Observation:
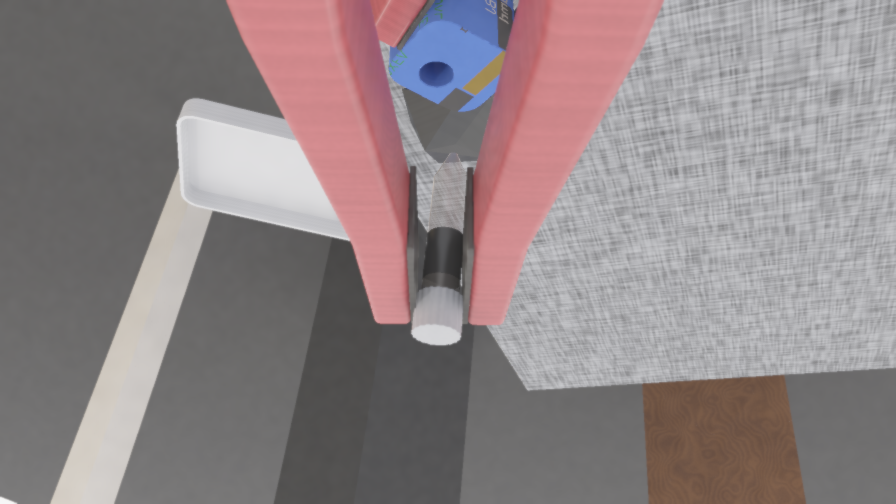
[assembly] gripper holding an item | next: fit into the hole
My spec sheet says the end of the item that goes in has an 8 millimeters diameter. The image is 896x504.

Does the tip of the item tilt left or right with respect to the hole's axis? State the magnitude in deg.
4 degrees right
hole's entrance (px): (436, 74)
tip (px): (453, 155)
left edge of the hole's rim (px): (418, 74)
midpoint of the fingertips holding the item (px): (439, 285)
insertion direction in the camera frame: [0.01, -0.86, 0.51]
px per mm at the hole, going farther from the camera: 2.8
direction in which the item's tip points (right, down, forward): [0.08, -0.86, 0.51]
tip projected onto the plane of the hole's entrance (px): (454, 75)
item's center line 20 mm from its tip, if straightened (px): (453, 227)
